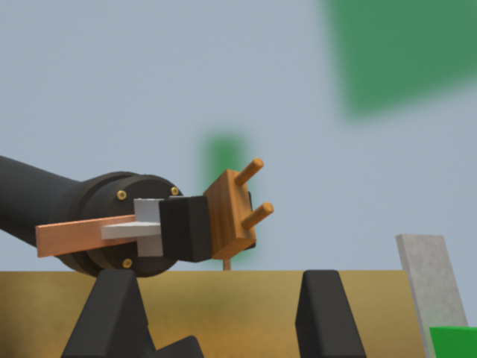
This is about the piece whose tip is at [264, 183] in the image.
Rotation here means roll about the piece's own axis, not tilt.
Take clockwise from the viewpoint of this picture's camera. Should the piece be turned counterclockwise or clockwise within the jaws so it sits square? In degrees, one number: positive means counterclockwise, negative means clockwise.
17.0
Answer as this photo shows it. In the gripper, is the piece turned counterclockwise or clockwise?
clockwise
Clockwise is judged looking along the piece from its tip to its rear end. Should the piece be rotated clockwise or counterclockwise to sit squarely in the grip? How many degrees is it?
counterclockwise, 17.0 degrees
